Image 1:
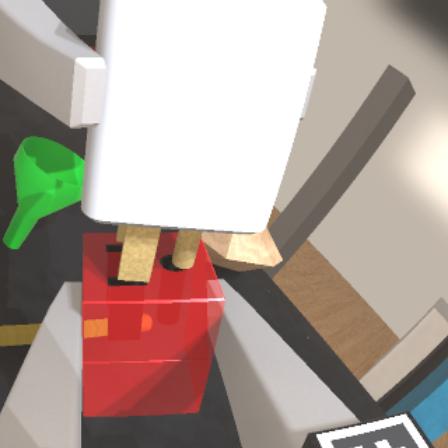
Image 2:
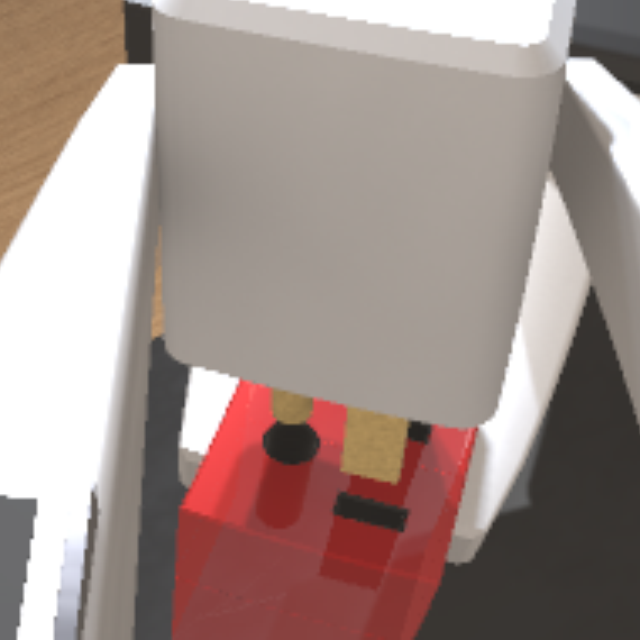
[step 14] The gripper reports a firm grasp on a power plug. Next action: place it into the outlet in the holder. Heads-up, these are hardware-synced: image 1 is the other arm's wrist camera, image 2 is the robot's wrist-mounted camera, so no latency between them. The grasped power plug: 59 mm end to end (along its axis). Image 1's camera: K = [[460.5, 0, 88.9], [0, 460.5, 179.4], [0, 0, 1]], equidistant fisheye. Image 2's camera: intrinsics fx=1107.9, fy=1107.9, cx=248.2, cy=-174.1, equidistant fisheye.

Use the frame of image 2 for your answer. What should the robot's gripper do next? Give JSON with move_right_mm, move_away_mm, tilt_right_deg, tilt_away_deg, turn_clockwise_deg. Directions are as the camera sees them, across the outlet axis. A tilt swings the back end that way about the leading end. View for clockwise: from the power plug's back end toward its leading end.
{"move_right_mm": 0.8, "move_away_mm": -2.9, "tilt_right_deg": 5, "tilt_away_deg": -5, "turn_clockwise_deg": -1}

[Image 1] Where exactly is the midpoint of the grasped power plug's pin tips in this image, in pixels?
x=155, y=261

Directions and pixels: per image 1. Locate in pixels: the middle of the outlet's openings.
x=148, y=263

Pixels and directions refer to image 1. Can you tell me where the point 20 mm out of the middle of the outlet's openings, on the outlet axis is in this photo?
x=154, y=180

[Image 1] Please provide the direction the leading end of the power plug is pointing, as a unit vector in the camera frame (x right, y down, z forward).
[-0.09, 0.87, 0.49]

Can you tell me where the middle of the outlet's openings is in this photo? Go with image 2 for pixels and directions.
x=341, y=456

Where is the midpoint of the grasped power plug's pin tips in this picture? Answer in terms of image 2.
x=341, y=424

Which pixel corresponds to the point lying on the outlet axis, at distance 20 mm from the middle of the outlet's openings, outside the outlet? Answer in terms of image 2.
x=366, y=352

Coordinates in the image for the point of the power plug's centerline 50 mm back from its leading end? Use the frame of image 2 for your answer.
x=373, y=53

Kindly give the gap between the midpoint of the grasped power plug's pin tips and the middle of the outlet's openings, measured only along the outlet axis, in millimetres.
2 mm

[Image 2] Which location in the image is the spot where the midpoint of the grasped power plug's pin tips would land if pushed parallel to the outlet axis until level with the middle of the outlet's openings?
x=338, y=435

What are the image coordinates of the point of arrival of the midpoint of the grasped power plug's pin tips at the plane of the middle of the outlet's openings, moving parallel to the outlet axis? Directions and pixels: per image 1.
x=154, y=270

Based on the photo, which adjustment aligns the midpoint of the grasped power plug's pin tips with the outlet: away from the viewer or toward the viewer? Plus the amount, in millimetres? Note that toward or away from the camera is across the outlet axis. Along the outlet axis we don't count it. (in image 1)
away, 3 mm

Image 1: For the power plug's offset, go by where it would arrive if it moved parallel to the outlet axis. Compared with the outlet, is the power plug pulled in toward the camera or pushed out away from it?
Pulled in
